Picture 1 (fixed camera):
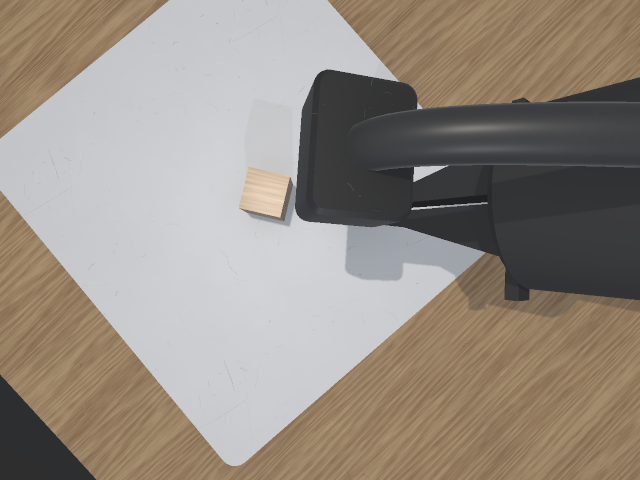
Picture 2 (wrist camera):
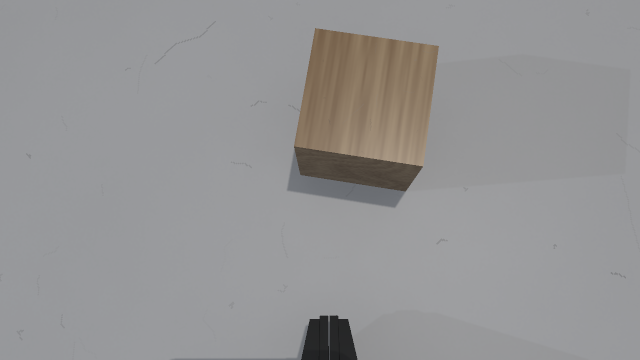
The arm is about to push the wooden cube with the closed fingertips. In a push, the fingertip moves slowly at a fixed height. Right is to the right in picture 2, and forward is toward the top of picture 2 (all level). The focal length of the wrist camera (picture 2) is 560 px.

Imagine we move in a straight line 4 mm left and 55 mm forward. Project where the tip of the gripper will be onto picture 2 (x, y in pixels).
[312, 115]

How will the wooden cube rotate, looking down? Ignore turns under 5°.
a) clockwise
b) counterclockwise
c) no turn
a
